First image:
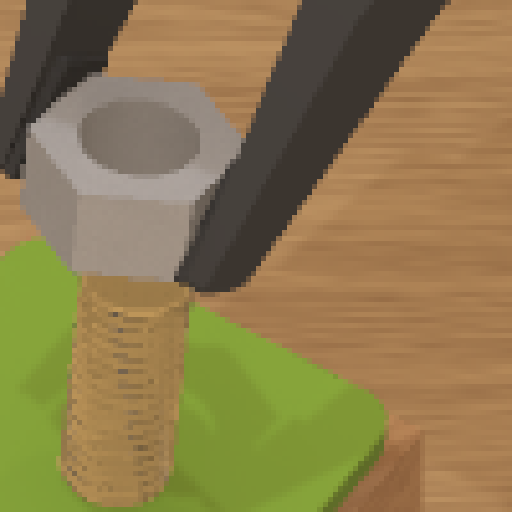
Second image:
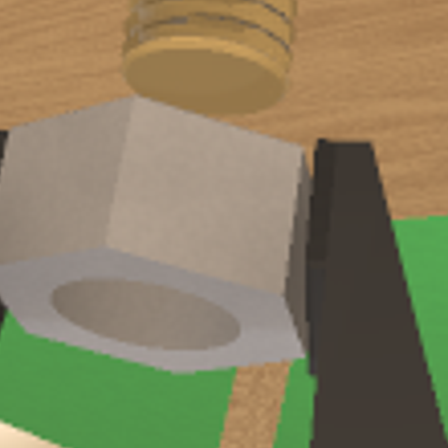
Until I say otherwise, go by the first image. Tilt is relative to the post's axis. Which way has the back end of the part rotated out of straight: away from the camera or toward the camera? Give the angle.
Away from the camera, 5°
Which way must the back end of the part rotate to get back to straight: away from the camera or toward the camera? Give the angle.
Toward the camera, 5°
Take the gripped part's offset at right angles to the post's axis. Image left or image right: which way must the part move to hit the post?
Image right
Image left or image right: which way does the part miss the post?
Image left
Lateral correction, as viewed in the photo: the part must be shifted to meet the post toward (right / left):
Right
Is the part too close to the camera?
No.
